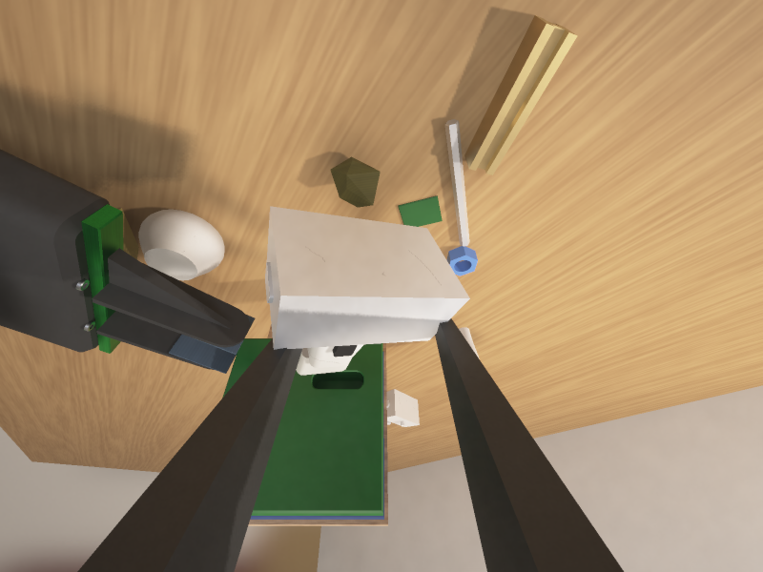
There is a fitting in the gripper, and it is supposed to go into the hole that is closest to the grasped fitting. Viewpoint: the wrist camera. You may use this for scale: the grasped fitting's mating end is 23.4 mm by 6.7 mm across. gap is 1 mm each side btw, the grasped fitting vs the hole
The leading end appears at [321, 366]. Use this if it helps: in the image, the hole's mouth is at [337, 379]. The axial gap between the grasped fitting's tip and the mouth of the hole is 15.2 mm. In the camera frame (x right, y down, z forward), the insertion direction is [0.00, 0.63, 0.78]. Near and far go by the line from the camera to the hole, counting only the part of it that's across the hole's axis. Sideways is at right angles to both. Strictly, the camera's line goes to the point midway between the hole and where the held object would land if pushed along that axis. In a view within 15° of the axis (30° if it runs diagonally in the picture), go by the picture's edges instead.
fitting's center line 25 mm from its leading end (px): [335, 335]
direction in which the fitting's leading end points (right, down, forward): [-0.35, 0.67, 0.65]
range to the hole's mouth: 16.1 cm
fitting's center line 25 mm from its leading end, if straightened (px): [311, 339]
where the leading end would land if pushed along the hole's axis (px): [326, 380]
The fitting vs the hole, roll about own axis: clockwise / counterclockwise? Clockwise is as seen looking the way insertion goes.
counterclockwise
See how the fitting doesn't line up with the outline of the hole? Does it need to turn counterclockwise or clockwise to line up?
clockwise
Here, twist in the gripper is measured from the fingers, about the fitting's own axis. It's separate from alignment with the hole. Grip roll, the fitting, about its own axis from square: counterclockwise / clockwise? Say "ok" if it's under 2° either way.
counterclockwise
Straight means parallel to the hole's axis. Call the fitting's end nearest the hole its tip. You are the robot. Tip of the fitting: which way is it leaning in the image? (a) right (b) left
b
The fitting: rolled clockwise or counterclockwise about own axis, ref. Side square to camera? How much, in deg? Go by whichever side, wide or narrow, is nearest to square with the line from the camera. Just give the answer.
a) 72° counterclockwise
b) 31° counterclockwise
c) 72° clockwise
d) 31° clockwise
b
